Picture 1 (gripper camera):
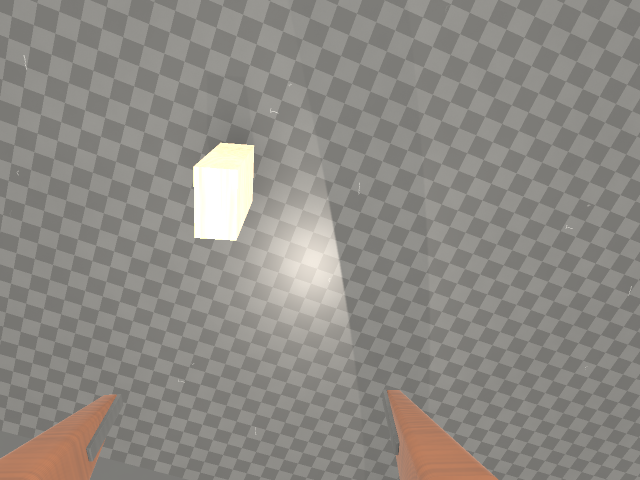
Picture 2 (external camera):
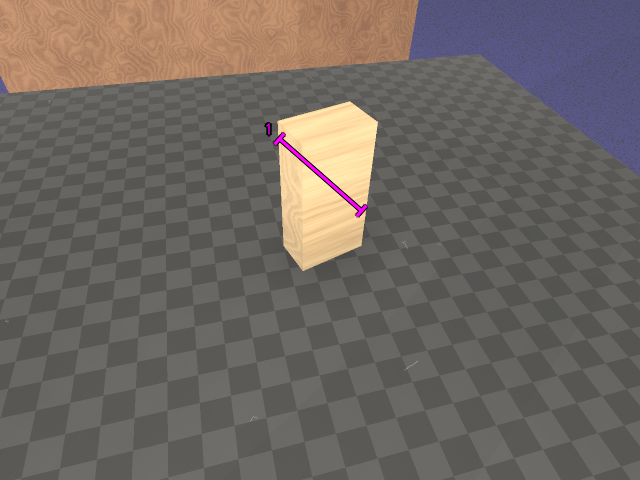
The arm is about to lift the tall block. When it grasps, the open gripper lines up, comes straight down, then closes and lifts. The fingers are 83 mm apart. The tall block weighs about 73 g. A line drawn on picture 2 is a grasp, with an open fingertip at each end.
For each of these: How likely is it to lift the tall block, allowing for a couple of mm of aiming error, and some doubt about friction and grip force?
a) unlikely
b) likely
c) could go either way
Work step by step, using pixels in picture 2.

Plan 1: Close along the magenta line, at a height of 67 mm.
Open fingertips: (279, 138) and (361, 210)
Way in: clear.
The fingers overlap it by 29 mm from their tips.
Width at the pads: 27 mm
Once gripped, the pads press on it head-on.
Weight: about 73 g
Center of mass: (324, 191), 8 mm horizontally from the middle of where it's gripped
The pads can hold that.
Answer: b
